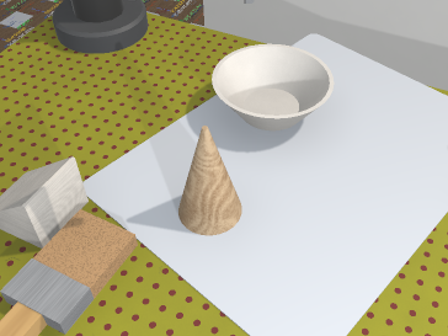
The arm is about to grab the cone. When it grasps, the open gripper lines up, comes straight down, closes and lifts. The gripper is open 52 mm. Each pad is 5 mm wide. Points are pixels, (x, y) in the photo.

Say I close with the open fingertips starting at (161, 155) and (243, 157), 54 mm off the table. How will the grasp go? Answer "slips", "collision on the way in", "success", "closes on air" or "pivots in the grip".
success
